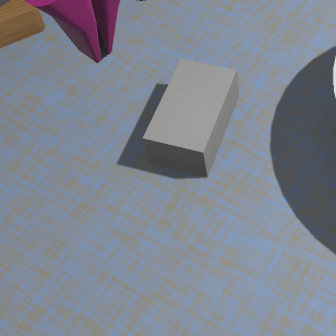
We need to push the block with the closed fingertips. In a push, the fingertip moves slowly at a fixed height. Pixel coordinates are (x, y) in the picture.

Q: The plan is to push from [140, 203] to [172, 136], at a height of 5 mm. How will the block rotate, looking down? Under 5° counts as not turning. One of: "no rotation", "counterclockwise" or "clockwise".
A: clockwise
